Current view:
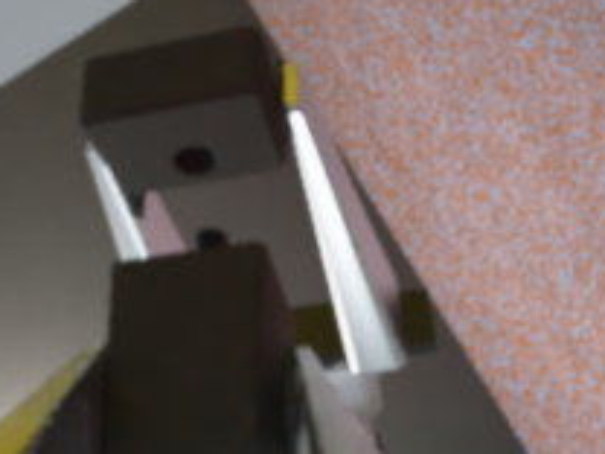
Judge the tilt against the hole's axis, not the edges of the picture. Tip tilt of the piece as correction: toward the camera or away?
As correction, the tip should be tilted 5° toward the camera.
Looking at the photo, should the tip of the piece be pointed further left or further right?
It should be pointed further left.
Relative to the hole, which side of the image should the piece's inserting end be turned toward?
Left
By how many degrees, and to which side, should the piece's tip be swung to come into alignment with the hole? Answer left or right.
3 degrees, left
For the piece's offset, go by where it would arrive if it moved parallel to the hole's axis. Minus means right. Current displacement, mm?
-3.4 mm
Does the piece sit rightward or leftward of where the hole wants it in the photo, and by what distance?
Rightward, 3.4 mm
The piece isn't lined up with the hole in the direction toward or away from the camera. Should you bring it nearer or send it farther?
Nearer
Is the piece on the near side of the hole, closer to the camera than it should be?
No
